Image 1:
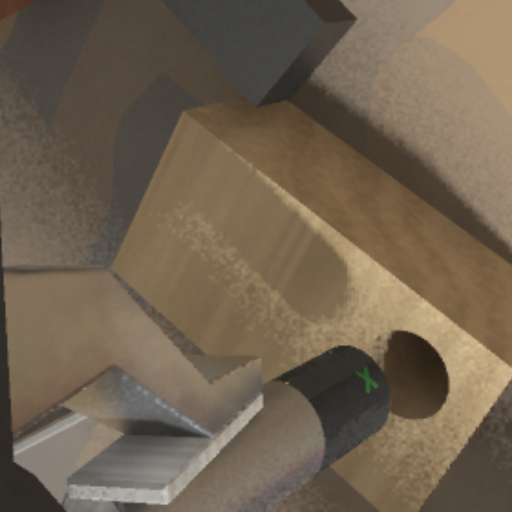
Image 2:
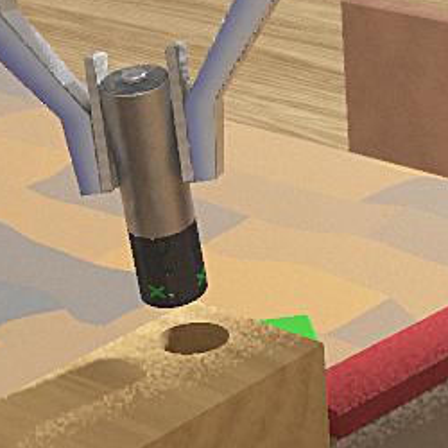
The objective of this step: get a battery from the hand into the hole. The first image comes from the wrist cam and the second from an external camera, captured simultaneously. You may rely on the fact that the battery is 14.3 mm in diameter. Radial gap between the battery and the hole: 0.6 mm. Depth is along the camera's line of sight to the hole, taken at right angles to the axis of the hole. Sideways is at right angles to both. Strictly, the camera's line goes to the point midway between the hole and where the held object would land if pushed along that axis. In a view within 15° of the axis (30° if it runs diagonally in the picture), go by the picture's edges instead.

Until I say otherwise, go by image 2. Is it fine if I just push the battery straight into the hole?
No. Swing the battery's tail end 5° right and 6° away from the camera, pivoting on its tip. Move the battery 3.1 mm right and 2.7 mm away from the camera. Then slide it straight in.
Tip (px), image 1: [353, 389]
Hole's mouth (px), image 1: [405, 375]
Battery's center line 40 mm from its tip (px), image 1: [164, 504]
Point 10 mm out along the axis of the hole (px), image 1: [380, 400]
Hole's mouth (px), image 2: [193, 338]
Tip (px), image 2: [174, 291]
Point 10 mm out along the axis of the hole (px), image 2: [189, 295]
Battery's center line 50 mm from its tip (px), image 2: [134, 78]
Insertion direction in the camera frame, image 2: [0.05, 0.95, 0.31]
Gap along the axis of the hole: 12.5 mm
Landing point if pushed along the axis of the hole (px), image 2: [179, 345]
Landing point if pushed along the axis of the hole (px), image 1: [387, 358]
